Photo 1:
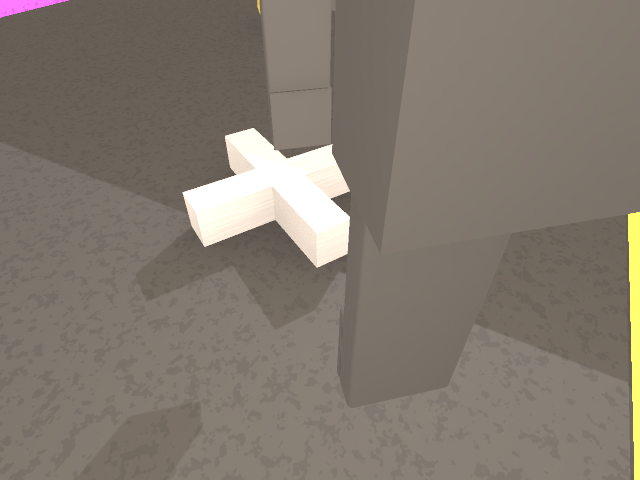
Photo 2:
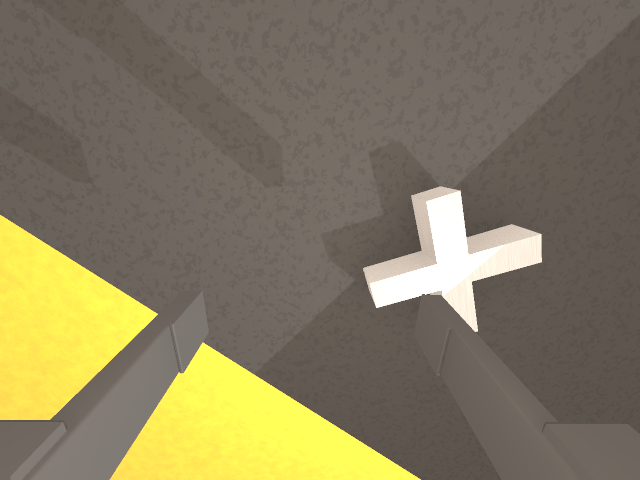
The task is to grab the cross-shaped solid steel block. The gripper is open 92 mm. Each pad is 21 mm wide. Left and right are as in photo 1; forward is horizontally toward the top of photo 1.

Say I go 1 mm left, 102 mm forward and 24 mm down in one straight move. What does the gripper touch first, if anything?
Nothing
